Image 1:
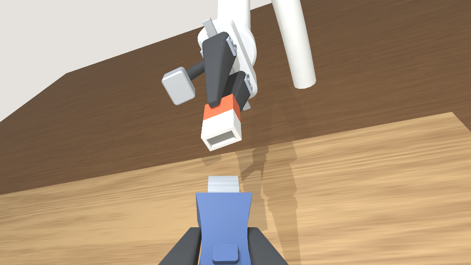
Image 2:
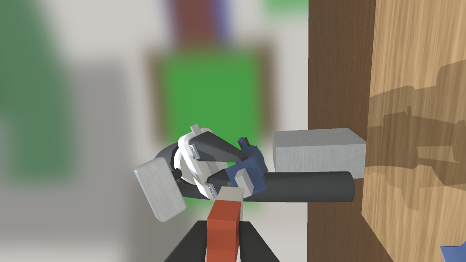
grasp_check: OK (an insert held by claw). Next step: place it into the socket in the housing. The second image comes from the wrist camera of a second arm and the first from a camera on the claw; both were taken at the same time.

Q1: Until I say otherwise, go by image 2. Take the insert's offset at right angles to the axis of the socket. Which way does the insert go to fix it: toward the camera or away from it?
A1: Away from the camera, 0.9 mm.
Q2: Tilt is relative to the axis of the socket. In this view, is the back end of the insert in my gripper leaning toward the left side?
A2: No
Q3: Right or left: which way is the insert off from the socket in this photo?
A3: It's off to the right.
